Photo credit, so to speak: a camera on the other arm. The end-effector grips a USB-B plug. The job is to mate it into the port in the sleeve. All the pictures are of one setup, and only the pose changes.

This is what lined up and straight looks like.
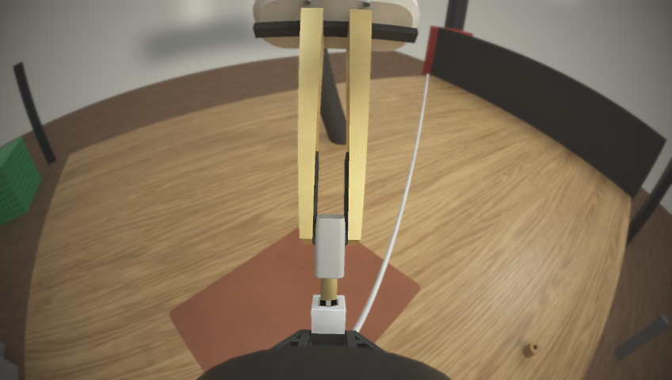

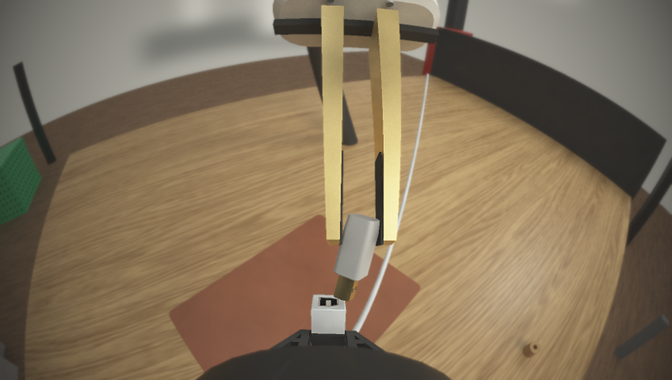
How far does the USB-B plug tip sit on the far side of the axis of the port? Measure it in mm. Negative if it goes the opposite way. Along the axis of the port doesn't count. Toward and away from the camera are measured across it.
-1.8

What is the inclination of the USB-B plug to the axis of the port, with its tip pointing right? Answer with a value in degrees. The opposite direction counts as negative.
-12

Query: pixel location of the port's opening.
(328, 301)

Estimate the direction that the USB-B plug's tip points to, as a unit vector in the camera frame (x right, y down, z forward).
[-0.23, 0.97, 0.05]

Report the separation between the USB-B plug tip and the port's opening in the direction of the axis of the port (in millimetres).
3.5 mm

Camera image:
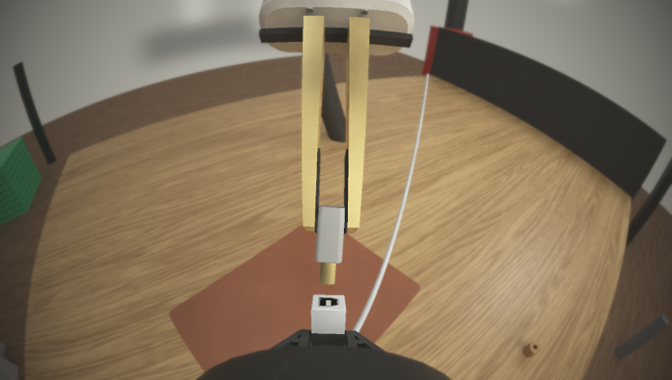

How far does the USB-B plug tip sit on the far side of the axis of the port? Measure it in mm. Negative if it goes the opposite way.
12.2

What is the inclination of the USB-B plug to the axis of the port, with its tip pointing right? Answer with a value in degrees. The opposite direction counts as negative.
-2

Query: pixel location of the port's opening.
(328, 301)

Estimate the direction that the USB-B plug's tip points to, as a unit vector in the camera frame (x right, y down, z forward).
[-0.07, 1.00, 0.02]

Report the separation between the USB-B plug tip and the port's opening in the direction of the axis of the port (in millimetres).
5.2 mm

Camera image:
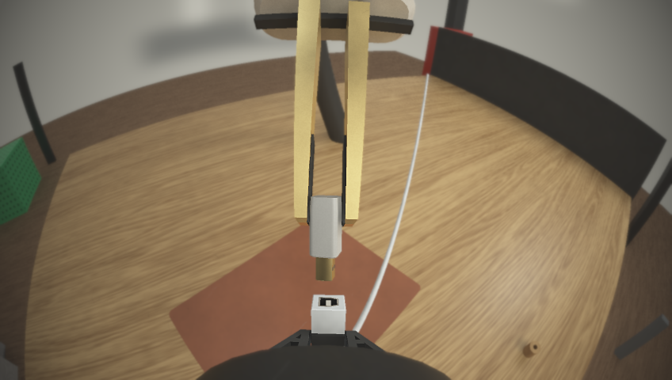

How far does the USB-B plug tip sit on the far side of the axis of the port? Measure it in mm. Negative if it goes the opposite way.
3.4

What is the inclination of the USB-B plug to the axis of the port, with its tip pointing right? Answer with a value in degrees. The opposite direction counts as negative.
1

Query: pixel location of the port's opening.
(328, 301)

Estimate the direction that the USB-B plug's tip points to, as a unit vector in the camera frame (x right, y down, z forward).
[-0.01, 1.00, 0.05]

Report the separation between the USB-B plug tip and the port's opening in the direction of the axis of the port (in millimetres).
10.8 mm

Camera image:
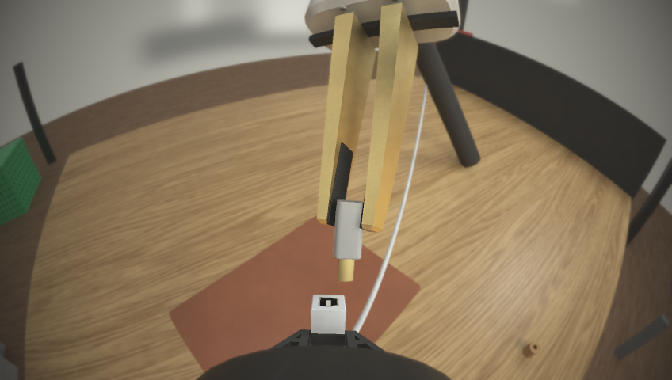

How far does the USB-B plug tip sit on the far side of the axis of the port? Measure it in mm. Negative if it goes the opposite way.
9.5

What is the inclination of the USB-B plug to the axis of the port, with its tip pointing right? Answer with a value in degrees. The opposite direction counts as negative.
-2

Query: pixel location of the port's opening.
(328, 301)

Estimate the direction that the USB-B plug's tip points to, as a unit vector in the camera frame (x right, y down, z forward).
[-0.06, 1.00, 0.03]

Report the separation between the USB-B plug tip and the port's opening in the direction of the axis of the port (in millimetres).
8.3 mm

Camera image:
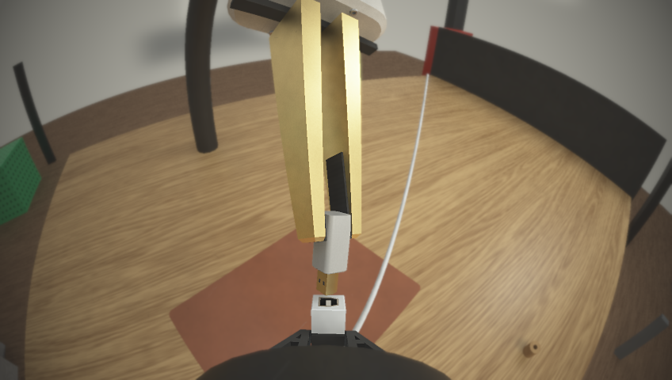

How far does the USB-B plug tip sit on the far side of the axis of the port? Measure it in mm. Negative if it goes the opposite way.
4.7

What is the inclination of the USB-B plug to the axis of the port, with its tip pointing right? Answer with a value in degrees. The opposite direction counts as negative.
-3

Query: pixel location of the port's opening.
(328, 301)

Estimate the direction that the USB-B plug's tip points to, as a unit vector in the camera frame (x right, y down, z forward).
[-0.09, 0.99, 0.06]

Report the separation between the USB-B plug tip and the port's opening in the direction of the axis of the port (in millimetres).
3.2 mm

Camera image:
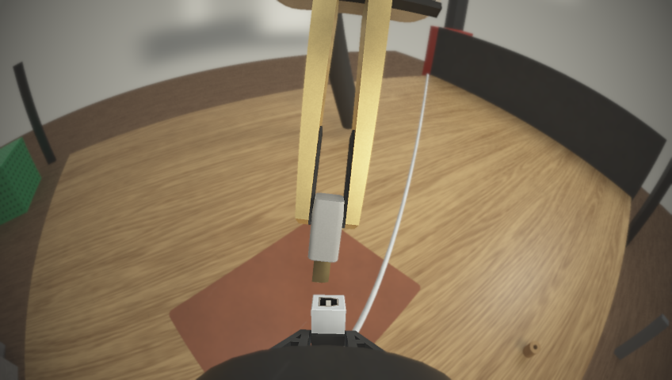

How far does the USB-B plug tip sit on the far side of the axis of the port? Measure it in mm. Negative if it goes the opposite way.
0.2

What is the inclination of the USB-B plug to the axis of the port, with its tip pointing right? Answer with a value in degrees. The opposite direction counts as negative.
-5

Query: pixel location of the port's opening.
(328, 301)

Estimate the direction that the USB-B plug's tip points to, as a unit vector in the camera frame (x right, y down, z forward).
[-0.12, 0.97, 0.20]

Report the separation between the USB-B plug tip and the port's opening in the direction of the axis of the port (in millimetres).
11.8 mm
